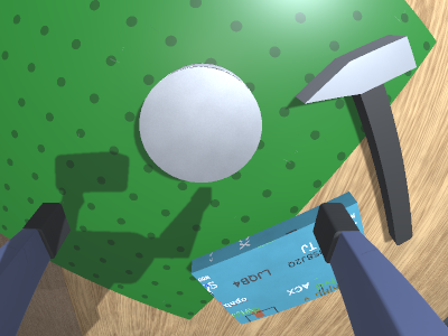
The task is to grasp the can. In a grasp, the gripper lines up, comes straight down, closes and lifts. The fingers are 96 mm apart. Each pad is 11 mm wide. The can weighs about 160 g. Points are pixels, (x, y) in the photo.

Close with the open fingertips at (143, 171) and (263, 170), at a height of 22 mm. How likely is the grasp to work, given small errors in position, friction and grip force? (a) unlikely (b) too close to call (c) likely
a
